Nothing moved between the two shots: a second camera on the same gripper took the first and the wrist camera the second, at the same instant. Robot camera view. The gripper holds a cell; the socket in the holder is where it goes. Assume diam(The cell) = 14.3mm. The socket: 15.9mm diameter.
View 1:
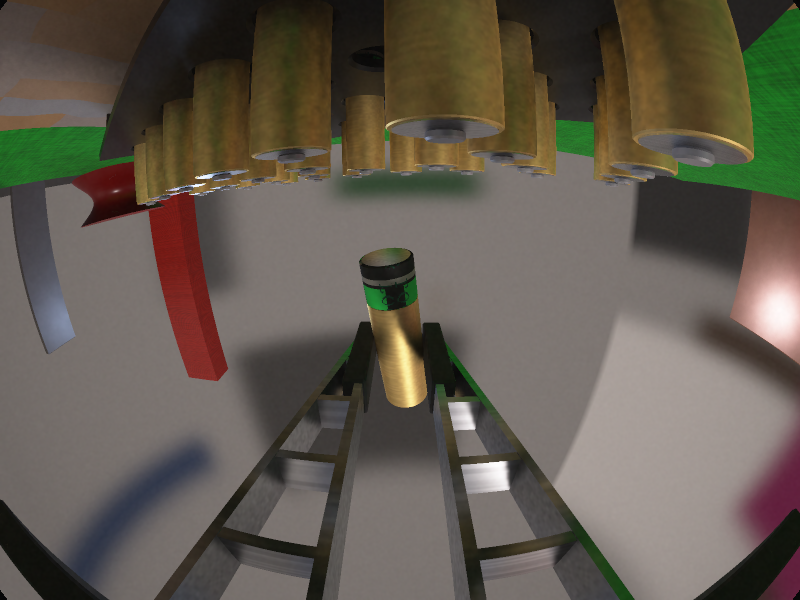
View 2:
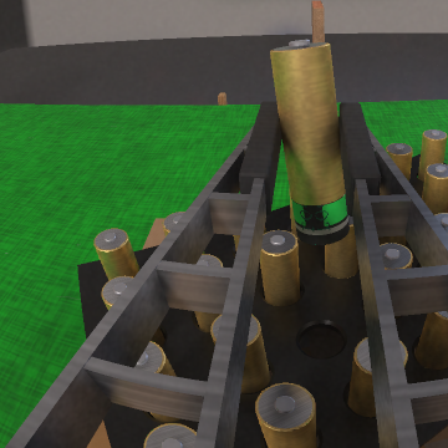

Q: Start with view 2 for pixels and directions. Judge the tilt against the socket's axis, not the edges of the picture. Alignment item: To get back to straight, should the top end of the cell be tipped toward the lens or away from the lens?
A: The top end should be tipped 7.9° toward the lens.
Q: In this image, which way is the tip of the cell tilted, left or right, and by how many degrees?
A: Right, 6.1 degrees
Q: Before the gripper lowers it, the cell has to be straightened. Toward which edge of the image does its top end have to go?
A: Right
